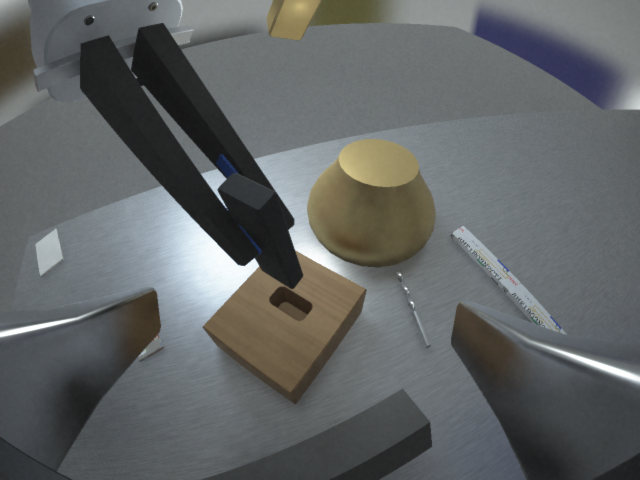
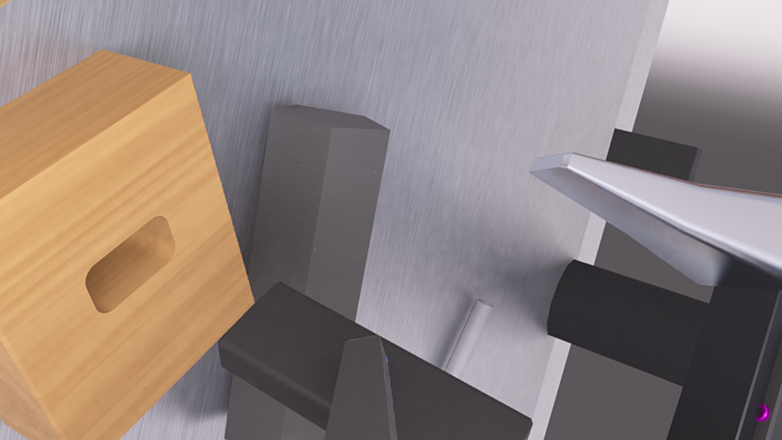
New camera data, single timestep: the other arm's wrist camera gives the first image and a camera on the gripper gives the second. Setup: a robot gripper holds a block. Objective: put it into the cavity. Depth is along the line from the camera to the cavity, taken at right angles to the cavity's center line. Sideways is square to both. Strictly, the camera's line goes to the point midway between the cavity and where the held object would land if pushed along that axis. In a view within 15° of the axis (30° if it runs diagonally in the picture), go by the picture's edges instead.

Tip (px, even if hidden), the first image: (282, 272)
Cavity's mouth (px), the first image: (290, 303)
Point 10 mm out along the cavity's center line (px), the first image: (289, 294)
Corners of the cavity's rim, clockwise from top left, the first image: (281, 284), (315, 305), (300, 323), (266, 300)
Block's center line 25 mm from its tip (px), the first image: (270, 246)
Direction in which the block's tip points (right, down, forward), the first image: [0.10, 0.52, 0.85]
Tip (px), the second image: (249, 322)
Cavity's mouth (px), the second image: (133, 263)
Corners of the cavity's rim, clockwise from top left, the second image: (80, 275), (163, 209), (178, 253), (101, 320)
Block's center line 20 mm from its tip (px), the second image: (326, 366)
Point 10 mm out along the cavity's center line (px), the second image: (163, 277)
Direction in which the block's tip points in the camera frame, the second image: [-0.85, -0.40, 0.35]
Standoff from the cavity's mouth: 35.0 mm
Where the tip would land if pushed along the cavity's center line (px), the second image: (136, 270)
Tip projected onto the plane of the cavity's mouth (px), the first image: (288, 305)

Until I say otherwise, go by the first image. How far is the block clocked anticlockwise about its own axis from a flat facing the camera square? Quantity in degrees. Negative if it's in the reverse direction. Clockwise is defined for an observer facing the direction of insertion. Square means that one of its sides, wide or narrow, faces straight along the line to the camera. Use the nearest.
+30

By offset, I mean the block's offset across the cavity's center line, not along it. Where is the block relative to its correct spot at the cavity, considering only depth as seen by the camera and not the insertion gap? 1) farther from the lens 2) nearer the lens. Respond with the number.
2

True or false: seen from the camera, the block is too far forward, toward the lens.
True

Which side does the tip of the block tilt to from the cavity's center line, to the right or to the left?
Right

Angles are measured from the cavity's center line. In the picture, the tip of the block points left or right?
right

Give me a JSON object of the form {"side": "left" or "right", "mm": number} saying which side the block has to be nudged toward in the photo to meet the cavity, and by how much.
{"side": "right", "mm": 1.5}

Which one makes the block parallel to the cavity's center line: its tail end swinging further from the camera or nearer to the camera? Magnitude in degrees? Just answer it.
7 degrees further
